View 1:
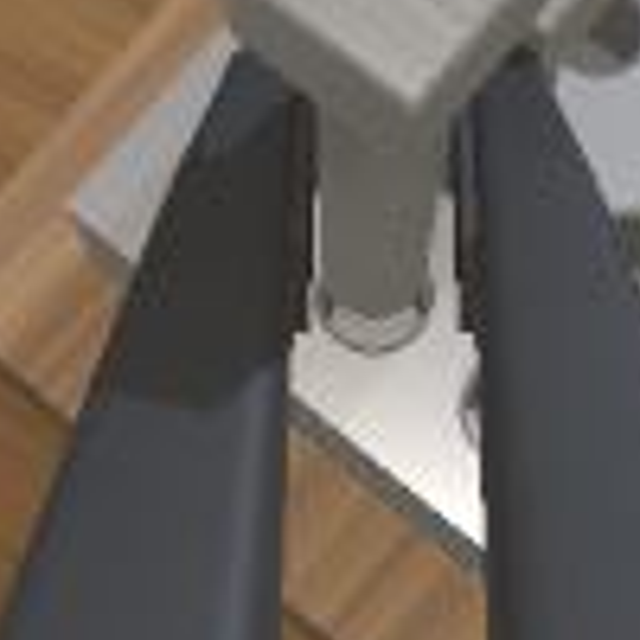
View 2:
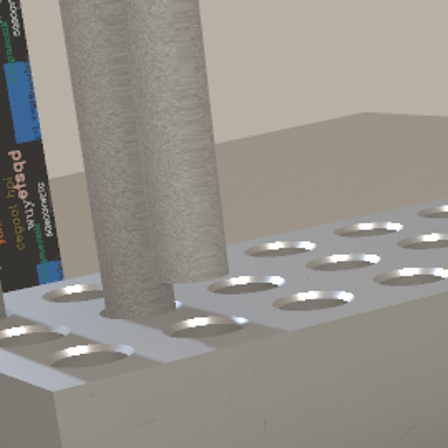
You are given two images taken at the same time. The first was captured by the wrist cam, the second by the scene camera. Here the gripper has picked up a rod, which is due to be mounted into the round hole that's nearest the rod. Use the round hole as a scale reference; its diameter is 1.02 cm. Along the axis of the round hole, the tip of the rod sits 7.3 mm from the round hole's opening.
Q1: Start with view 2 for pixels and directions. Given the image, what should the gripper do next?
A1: Shift the rod 0.9 mm right. Then slide it straight in.
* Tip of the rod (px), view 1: (373, 266)
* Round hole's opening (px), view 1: (374, 293)
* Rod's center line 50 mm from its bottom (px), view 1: (383, 113)
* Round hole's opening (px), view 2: (206, 326)
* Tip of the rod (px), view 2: (192, 275)
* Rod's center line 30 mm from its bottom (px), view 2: (166, 53)
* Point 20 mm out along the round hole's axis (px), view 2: (186, 184)
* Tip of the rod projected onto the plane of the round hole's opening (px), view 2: (199, 327)
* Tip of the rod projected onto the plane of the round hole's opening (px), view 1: (374, 284)
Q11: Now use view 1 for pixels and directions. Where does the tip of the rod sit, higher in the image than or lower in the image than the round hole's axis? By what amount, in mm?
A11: Higher, 1.0 mm
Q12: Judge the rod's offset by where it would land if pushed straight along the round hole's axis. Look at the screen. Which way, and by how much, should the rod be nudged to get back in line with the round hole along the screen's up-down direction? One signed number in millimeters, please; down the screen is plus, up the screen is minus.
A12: +1.0 mm
